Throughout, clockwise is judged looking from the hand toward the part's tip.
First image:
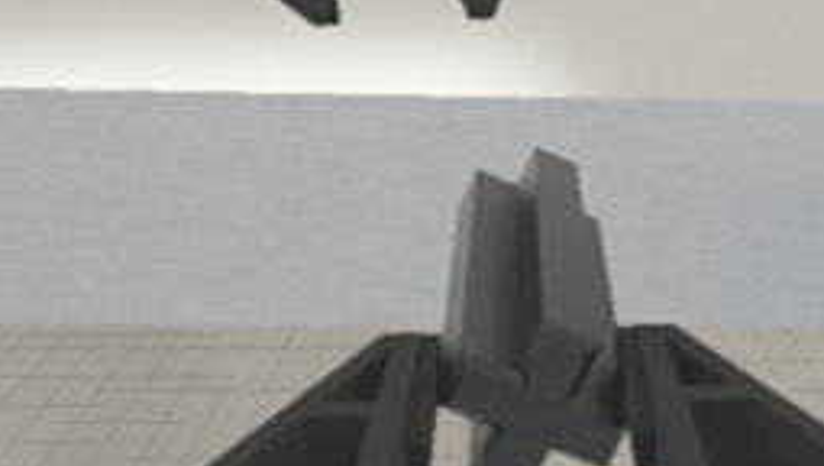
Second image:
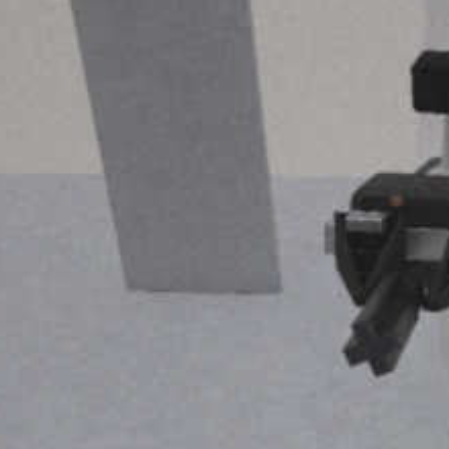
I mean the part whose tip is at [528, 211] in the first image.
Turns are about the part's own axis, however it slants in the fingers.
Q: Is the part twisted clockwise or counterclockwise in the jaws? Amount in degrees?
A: 25° clockwise
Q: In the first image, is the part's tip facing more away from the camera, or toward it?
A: Away
